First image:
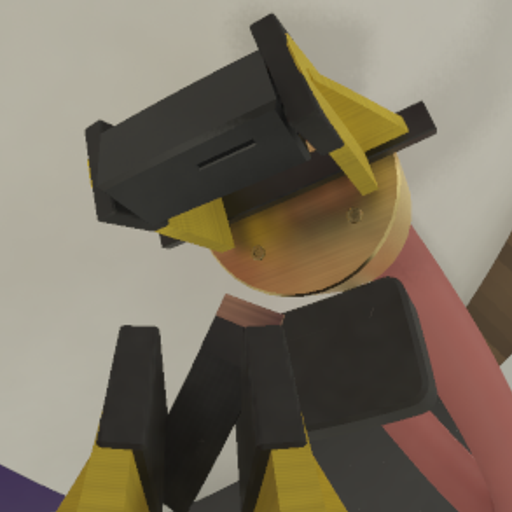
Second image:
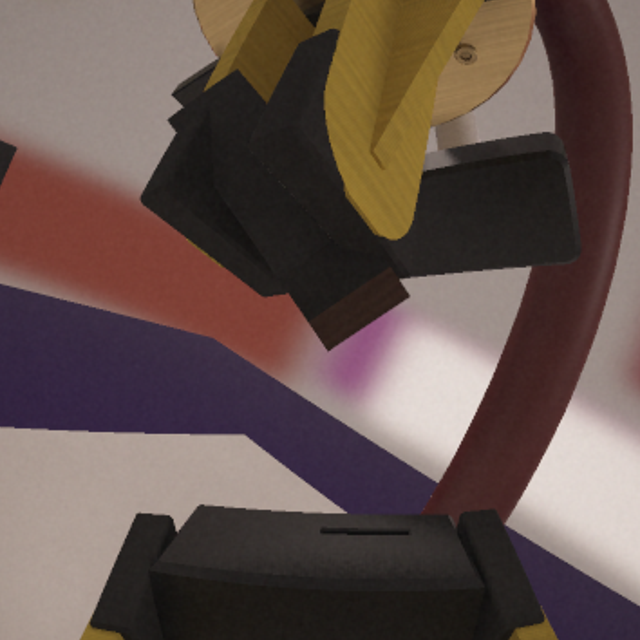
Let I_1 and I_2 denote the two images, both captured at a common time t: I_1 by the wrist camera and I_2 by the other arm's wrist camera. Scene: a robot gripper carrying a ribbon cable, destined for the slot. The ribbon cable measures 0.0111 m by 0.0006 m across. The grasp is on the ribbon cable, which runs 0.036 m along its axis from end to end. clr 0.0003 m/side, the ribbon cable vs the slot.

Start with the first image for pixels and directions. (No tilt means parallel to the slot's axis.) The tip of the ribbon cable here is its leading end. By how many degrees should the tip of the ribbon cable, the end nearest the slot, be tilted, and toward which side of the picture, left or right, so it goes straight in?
33° to the left

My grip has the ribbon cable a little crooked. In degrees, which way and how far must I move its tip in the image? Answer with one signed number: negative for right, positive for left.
33°

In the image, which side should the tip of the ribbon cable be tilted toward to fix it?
Left

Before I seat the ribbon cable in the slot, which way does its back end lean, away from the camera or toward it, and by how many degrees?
Away from the camera, by 13 degrees.

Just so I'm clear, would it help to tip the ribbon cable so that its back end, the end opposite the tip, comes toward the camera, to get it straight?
Yes

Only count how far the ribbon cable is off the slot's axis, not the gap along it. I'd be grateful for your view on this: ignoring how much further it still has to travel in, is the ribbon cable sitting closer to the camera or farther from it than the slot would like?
farther

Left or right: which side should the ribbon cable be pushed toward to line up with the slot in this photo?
left

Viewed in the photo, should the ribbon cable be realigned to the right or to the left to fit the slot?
Left

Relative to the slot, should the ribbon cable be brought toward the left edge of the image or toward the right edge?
It should be brought toward the left edge.
